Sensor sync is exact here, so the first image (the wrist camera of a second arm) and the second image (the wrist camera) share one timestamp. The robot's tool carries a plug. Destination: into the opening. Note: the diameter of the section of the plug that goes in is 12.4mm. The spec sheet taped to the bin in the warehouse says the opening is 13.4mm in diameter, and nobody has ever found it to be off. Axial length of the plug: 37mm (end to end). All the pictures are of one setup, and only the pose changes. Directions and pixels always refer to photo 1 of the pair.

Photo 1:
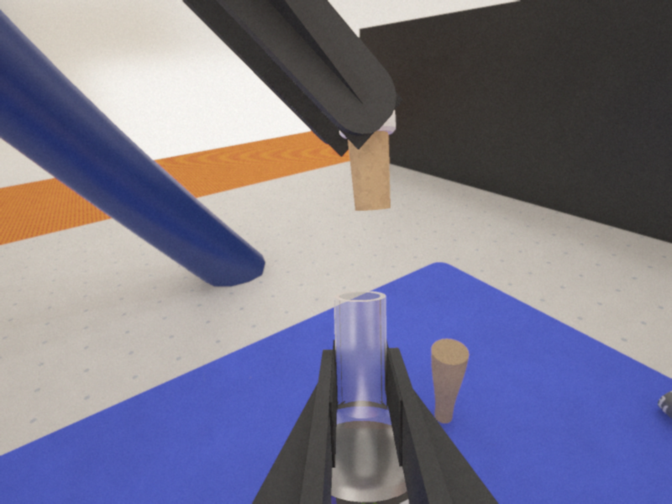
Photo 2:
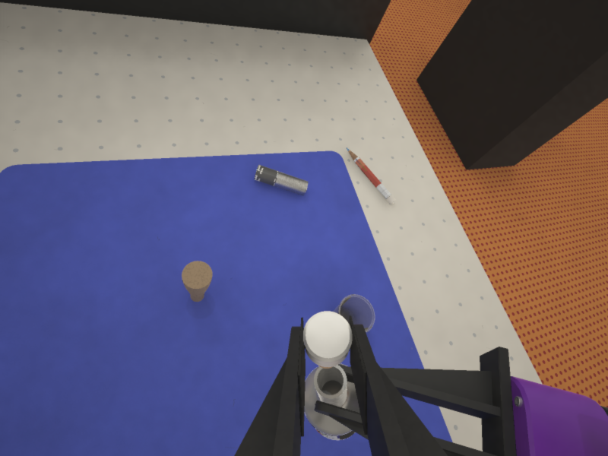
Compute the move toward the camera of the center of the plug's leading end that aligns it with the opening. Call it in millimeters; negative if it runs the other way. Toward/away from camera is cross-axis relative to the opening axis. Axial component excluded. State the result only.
+1.9
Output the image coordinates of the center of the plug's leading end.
[372, 209]
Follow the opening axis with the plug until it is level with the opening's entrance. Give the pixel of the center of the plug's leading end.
[374, 294]
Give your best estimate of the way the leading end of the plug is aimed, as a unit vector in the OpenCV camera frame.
[0.08, 0.98, 0.16]

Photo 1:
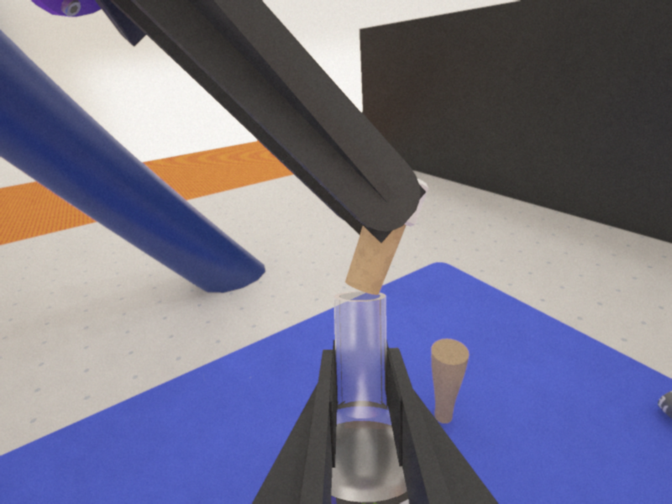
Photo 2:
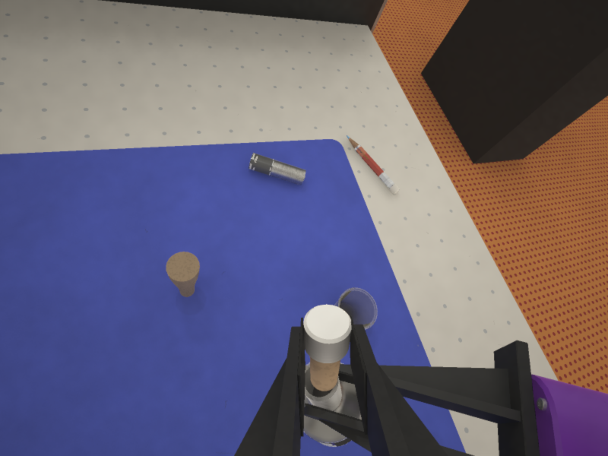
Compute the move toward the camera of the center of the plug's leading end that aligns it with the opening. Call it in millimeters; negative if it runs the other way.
-2.1
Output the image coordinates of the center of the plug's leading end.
[361, 287]
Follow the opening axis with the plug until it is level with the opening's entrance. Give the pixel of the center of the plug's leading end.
[362, 297]
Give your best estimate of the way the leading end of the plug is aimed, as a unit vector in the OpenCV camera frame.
[-0.33, 0.94, 0.12]

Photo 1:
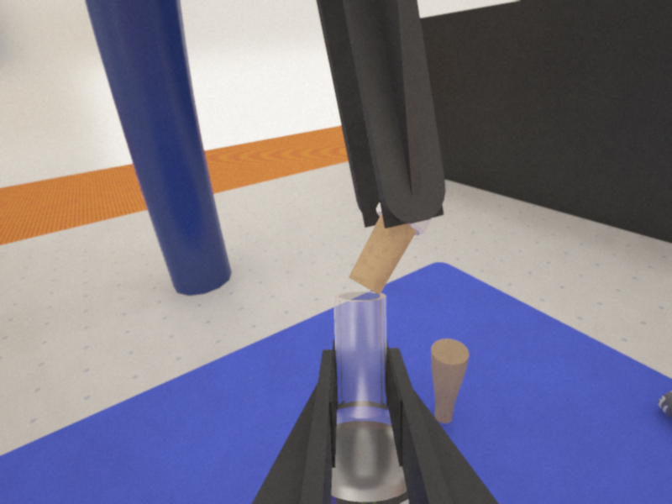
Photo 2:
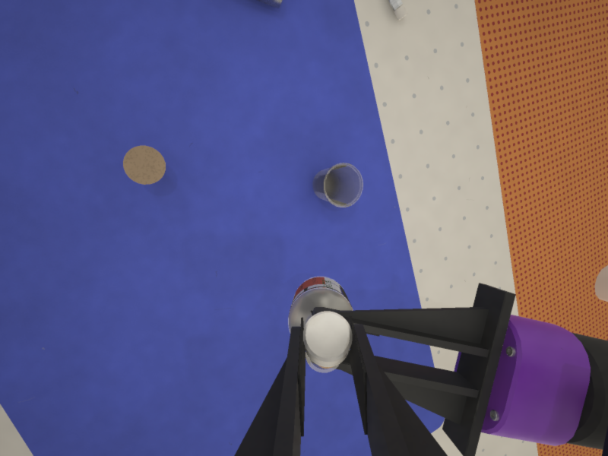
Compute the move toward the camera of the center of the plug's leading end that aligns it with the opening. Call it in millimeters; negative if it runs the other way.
-0.7
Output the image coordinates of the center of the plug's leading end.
[363, 286]
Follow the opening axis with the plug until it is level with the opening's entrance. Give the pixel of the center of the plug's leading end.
[364, 296]
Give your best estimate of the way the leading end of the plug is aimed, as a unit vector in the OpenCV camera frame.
[-0.49, 0.87, -0.06]

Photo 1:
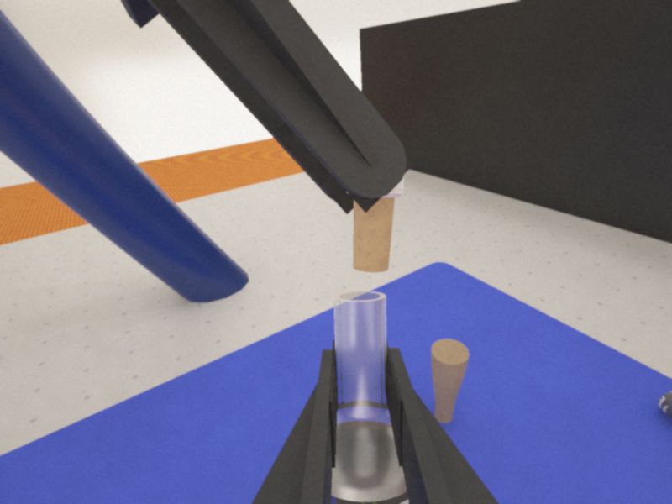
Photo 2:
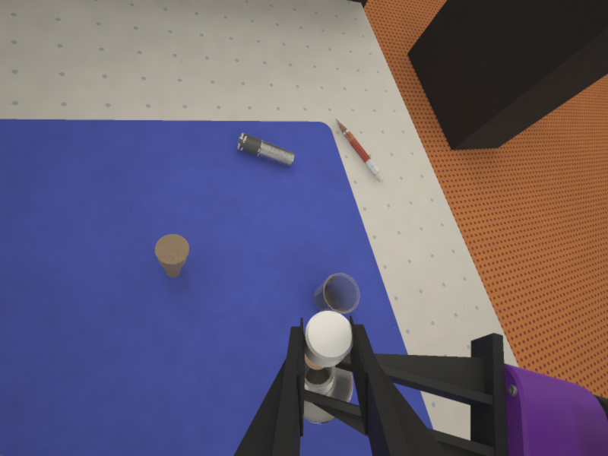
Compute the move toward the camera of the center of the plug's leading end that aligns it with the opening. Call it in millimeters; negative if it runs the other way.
+1.1
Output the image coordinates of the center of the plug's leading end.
[370, 267]
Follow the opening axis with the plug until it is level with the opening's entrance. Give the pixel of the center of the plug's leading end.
[371, 295]
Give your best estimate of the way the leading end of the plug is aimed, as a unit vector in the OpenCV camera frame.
[-0.03, 0.98, 0.21]

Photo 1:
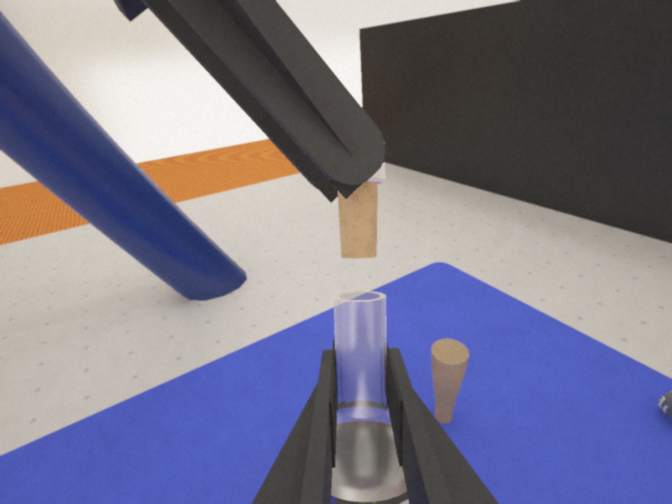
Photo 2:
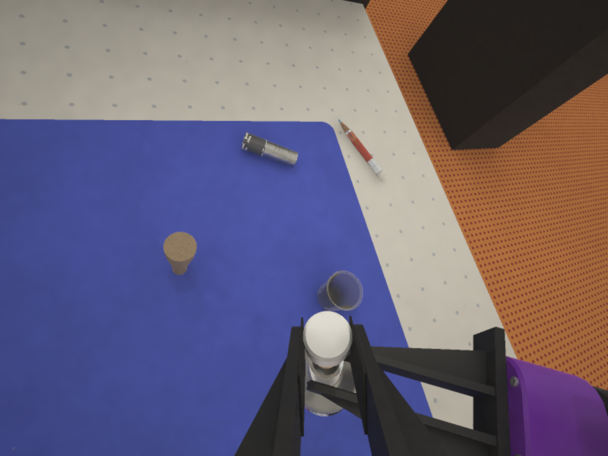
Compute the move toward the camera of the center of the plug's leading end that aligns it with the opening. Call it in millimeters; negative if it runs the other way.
0.0
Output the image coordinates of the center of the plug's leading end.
[358, 256]
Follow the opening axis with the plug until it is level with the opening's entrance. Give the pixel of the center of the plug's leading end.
[359, 296]
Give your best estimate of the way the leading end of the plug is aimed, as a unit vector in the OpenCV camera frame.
[0.03, 1.00, 0.08]

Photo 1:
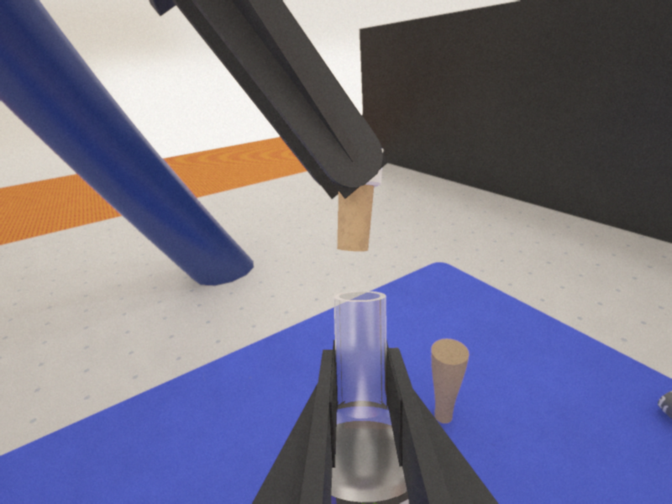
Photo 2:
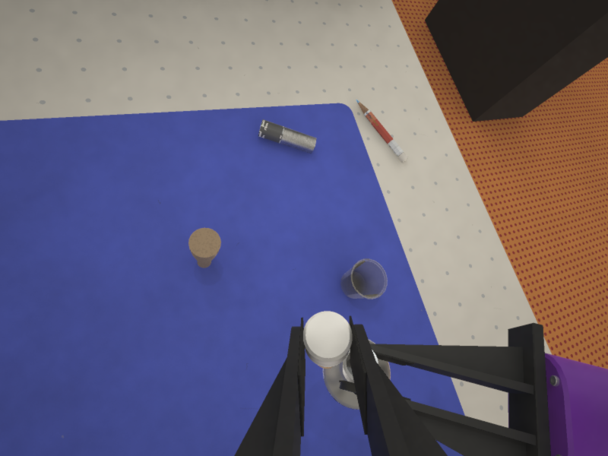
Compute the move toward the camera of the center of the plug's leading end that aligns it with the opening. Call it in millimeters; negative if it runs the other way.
+15.5
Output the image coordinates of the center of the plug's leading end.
[352, 249]
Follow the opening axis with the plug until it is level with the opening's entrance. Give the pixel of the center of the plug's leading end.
[353, 287]
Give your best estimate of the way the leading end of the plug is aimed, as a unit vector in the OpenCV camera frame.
[-0.05, 0.99, 0.12]
